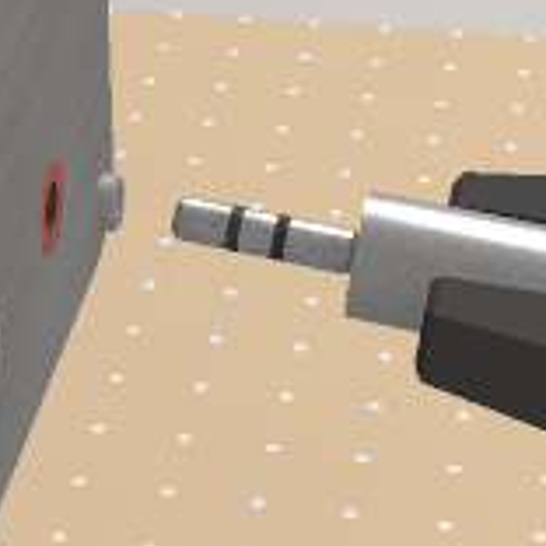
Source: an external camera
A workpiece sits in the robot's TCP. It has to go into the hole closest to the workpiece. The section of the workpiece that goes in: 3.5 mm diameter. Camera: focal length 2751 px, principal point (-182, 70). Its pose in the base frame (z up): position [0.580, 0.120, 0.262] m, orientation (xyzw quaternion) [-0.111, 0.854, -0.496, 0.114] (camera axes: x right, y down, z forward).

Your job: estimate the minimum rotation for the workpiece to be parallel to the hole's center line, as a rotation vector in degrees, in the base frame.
[0, 7, 0]

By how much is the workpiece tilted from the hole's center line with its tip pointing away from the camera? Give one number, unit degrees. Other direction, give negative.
-4

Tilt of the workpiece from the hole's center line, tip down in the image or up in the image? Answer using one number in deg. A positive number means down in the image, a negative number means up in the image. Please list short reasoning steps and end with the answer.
Tip at (175, 216)
20 mm back along its center line: (436, 270)
If it were straight, that would be at (440, 241)
The difference has a component of 29.3 px down in the image
At about 13.36 px/mm, that's 29.3 / 13.36 = 2.2 mm
Its back end leans asin(2.2 / 20) = 6° that way, so its tip points up in the image
Answer: -6

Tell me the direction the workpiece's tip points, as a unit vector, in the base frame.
[0.99, 0.00, 0.13]

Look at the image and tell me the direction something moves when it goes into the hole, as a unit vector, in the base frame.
[1.00, 0.00, 0.00]

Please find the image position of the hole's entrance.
(51, 207)

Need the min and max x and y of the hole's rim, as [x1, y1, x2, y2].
[45, 181, 57, 233]

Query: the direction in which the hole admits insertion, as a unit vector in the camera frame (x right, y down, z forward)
[-0.95, -0.08, 0.31]

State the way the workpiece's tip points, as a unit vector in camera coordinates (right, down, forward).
[-0.95, -0.19, 0.24]

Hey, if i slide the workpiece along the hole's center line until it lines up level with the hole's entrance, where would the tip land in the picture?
(51, 204)
